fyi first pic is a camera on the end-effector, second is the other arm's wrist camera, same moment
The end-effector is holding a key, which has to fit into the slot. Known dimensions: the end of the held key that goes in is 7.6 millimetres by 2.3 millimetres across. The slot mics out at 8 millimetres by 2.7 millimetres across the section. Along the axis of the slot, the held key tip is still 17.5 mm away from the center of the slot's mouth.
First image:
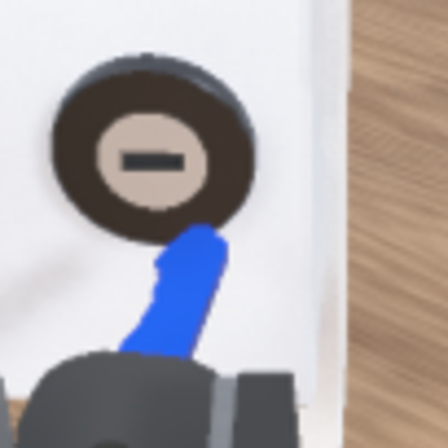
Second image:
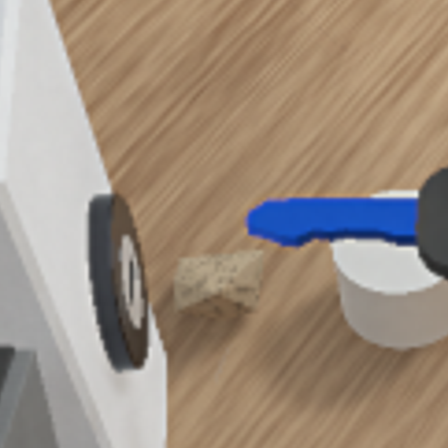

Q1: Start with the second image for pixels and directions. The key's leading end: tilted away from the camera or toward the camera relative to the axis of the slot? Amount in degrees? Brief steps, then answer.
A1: If it were straight, the key would be seen about 84° from end-on
It's seen about 79° from end-on
Its tail end leans 84 - 79 = 5° toward the camera, so its leading end points away from the camera
=> Away, 5 degrees
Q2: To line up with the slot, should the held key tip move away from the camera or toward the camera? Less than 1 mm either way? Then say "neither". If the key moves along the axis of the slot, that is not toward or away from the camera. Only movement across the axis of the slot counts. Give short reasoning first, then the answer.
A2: The second image: leading end at [248, 223], slot at [131, 281]
The first image: leading end at [202, 234], slot at [152, 161]
Let g be the gap along the axis, d the offset away from the second image's camera, and s the offset downward in the second image
s ≈ -6.7 mm
In the second image it looks 18.0 mm out along the axis: 0.98 g + 0.18 d = 18.0
In the first image it looks 7.5 mm across the axis (right is positive): 0.84 d - 0.54 s = 7.5
Solving: g = 17.5 mm, d = 4.6 mm
=> Toward
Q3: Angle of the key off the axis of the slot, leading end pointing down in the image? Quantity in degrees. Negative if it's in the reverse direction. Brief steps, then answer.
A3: Leading end at [248, 223]
20 mm back along its center line: [381, 222]
If it were straight, that would be at [381, 210]
The difference has a component of 12.3 px down in the image
At about 6.86 px/mm, that's 12.3 / 6.86 = 1.8 mm
Its tail end leans asin(1.8 / 20) = 5° that way, so its leading end points up in the image
=> -5
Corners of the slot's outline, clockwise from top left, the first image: [119, 151], [183, 152], [184, 171], [121, 170]
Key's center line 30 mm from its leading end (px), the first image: [138, 393]
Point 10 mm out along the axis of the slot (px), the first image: [142, 205]
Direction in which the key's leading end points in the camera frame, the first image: [0.17, -0.67, 0.72]
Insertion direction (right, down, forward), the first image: [0.04, -0.68, 0.73]
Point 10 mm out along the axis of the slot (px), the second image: [199, 274]
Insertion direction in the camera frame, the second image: [-0.99, 0.10, -0.02]
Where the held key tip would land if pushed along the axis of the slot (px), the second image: [131, 235]
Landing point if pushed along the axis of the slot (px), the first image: [215, 155]
